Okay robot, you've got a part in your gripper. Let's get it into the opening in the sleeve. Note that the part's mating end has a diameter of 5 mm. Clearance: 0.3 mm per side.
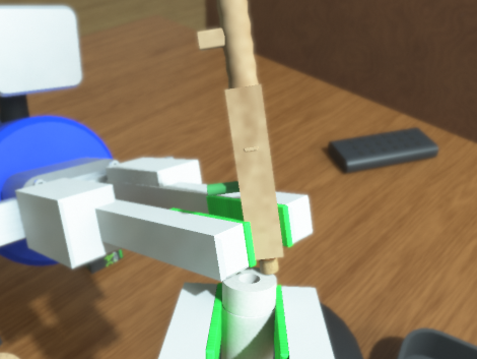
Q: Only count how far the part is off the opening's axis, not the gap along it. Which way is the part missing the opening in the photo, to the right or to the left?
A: It's missing it to the right.

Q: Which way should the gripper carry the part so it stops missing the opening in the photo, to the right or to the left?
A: It should carry it to the left.

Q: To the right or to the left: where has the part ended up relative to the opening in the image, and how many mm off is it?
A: To the right, 5.2 mm

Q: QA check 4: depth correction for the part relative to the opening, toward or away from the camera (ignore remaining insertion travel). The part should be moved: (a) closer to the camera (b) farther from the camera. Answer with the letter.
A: a

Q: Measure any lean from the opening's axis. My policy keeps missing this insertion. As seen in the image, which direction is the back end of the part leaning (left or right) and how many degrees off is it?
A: Left, 10 degrees

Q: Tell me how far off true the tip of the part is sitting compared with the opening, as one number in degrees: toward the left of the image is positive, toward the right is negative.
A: -10°

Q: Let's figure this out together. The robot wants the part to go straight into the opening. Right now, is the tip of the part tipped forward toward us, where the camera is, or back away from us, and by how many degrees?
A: Forward toward us, 2 degrees.

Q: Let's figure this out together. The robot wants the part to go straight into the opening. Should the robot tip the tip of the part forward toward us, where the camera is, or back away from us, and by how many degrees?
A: Back away from us, 2 degrees.

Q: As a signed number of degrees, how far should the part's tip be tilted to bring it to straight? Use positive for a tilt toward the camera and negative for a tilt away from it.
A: -2°
